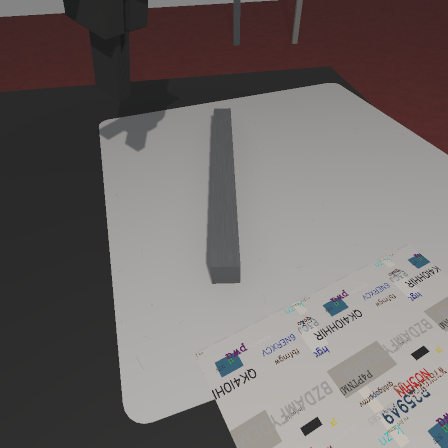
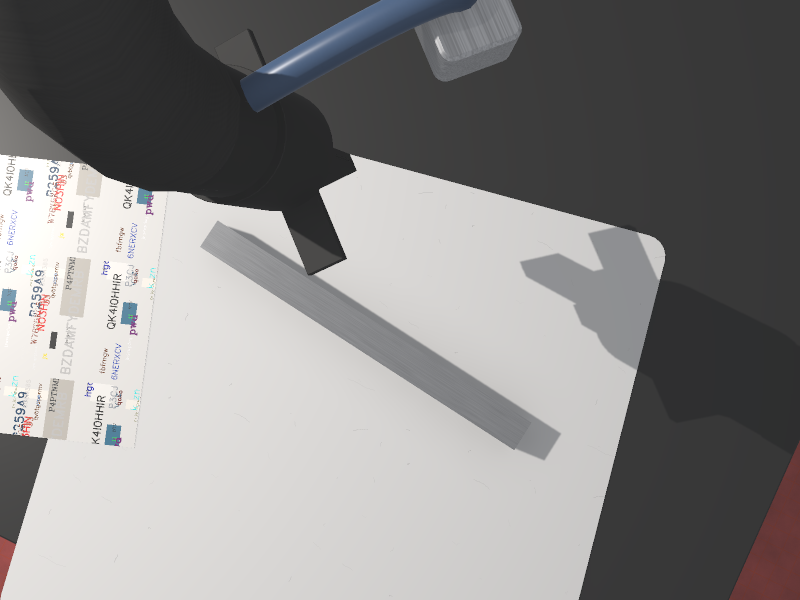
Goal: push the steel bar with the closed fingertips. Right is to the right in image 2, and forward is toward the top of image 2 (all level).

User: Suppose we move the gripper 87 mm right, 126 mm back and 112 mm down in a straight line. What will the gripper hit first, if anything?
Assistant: The steel bar
